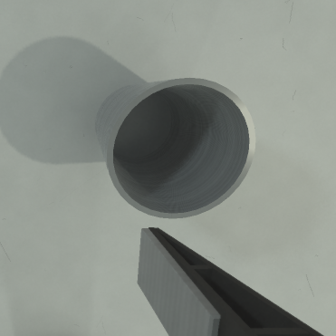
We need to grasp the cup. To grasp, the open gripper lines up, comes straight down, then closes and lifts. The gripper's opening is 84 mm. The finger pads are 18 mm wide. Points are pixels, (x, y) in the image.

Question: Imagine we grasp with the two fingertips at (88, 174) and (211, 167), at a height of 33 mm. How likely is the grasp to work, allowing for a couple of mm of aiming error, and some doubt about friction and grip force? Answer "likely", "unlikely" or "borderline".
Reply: likely
